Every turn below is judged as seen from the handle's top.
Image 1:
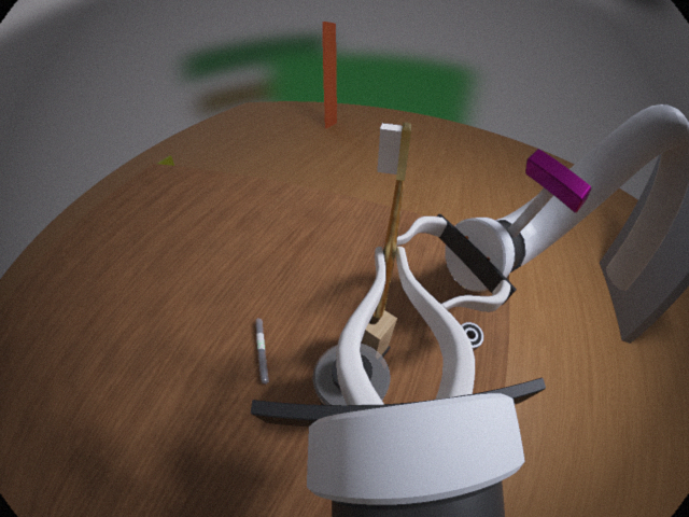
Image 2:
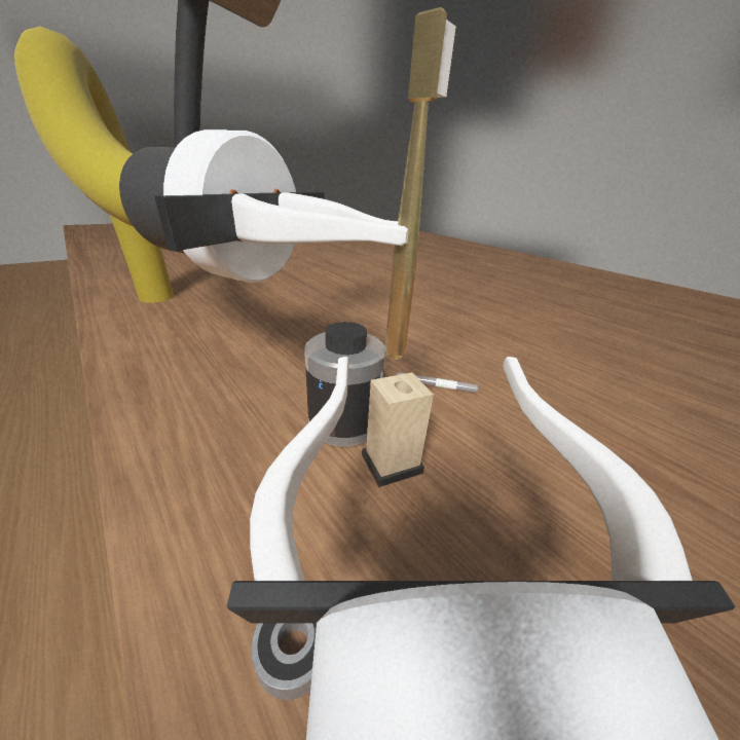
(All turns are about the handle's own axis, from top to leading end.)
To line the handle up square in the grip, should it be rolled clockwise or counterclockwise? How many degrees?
Counterclockwise, 13 degrees
